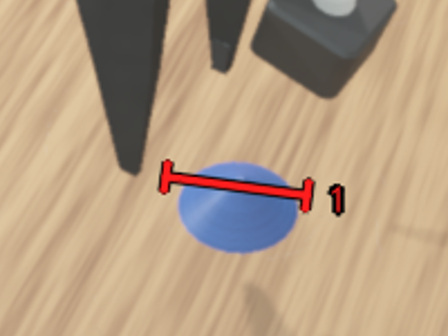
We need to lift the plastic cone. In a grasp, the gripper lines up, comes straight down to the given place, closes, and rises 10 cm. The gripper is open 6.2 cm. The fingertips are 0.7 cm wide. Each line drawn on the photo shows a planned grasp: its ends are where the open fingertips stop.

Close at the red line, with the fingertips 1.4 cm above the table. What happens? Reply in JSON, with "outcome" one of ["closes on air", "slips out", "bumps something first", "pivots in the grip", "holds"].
{"outcome": "slips out"}
